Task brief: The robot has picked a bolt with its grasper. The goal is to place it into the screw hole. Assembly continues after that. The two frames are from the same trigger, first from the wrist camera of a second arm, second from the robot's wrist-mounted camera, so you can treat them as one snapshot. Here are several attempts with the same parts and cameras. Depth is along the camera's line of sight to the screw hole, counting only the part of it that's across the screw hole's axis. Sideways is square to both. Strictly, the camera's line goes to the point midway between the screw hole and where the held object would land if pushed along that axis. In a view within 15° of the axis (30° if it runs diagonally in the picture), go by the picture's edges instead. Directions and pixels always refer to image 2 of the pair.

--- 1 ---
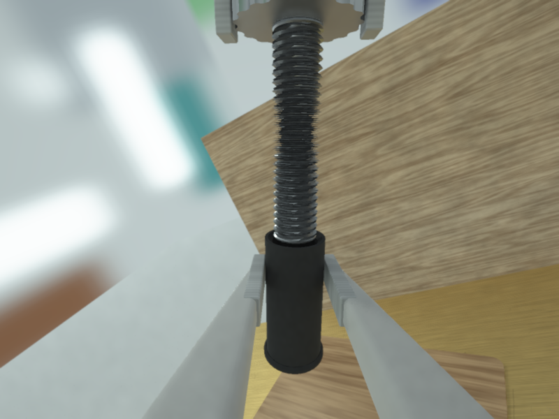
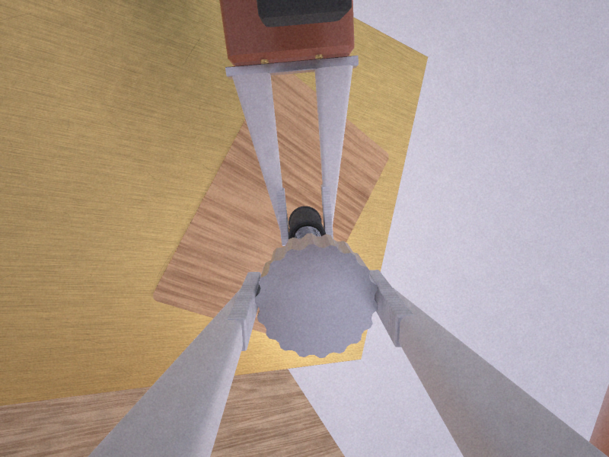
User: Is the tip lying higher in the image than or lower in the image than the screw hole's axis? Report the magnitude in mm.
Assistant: 0.0 mm

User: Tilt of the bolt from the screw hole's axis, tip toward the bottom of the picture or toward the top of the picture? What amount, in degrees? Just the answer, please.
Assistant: 0°

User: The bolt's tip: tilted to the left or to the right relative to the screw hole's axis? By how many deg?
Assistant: 0°
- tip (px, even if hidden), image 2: [307, 239]
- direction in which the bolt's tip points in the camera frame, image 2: [-0.03, -0.21, 0.98]

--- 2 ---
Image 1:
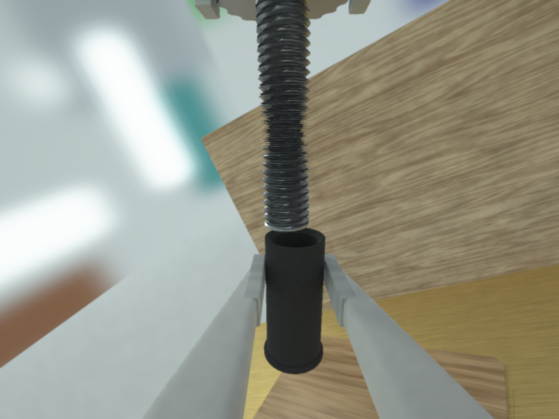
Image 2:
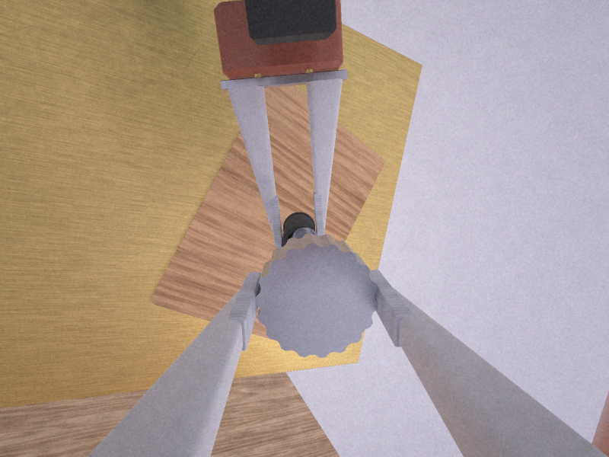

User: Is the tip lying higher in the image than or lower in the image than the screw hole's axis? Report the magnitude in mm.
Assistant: 4.9 mm higher

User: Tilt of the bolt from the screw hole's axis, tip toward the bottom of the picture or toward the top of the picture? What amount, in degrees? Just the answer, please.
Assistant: 0°

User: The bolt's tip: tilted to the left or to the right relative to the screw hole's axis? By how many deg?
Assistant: 1° left
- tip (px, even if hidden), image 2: [304, 240]
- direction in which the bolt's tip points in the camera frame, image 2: [-0.05, -0.20, 0.98]

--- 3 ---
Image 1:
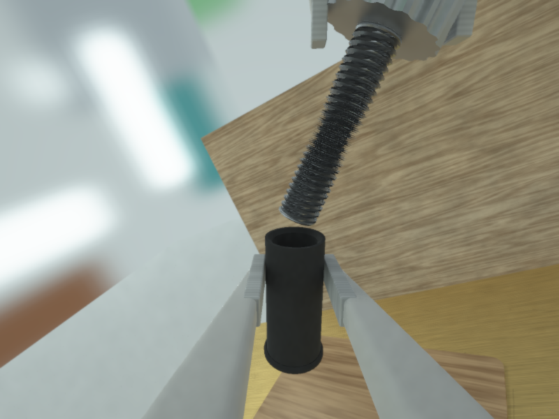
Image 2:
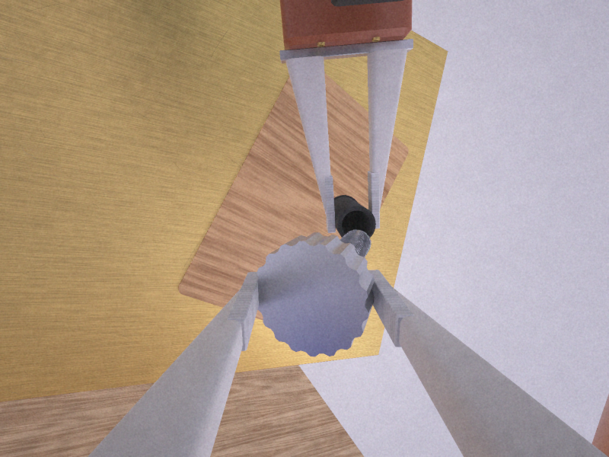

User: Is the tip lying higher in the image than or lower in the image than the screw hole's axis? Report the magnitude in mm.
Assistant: 11.4 mm lower

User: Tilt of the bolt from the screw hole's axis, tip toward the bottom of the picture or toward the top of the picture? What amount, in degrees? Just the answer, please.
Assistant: 1° down

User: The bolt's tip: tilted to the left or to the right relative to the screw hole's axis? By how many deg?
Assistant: 22° right
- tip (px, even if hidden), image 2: [357, 242]
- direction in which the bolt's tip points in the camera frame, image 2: [0.35, -0.18, 0.92]

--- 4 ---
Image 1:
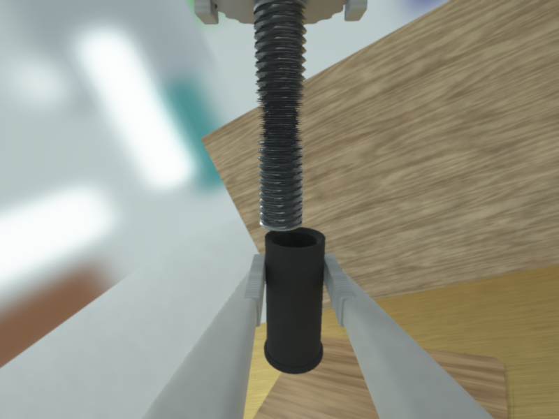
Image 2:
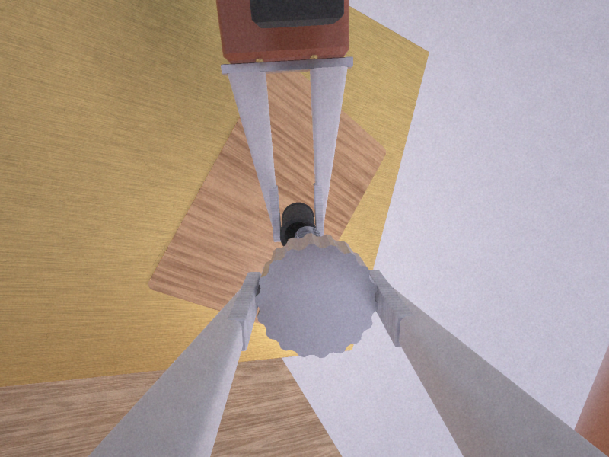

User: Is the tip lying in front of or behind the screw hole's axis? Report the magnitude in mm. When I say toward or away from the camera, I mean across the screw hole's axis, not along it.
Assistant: 0.8 mm behind

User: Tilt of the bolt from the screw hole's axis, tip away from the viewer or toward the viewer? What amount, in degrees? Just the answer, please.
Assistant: 2° away

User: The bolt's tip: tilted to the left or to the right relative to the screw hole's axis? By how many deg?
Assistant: 0°
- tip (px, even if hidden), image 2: [307, 239]
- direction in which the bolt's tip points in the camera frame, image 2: [-0.03, -0.21, 0.98]

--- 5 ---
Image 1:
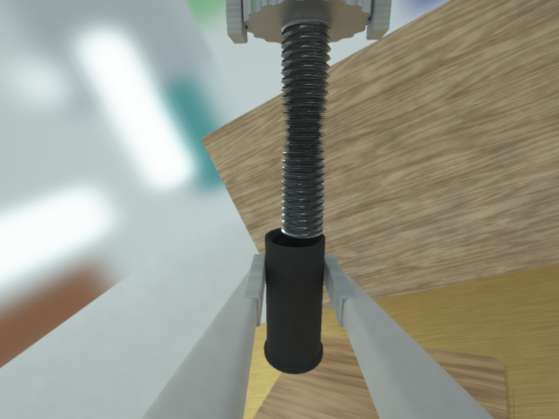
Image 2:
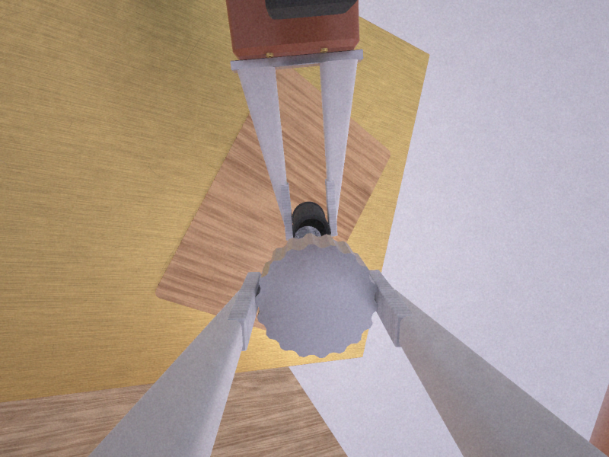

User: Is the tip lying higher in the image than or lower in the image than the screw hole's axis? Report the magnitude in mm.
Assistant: 3.9 mm lower

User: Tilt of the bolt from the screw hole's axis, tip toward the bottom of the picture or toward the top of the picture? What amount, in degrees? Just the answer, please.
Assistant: 0°

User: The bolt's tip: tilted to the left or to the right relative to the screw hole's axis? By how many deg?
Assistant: 0°
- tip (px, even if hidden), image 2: [307, 239]
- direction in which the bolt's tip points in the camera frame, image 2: [-0.03, -0.21, 0.98]

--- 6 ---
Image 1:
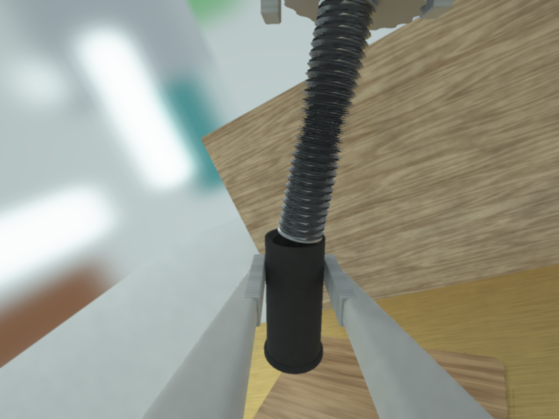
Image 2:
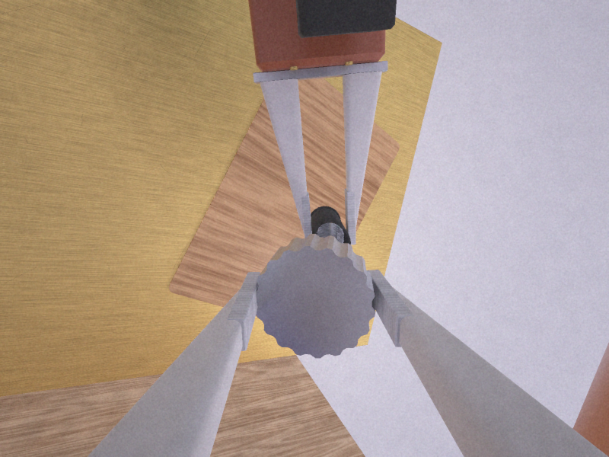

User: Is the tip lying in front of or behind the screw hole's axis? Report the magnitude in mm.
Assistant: 7.7 mm in front

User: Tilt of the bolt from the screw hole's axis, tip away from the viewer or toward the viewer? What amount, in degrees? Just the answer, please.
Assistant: 5° away

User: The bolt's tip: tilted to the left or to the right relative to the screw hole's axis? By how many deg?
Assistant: 9° right
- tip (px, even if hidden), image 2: [330, 235]
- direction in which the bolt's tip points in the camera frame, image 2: [0.15, -0.24, 0.96]
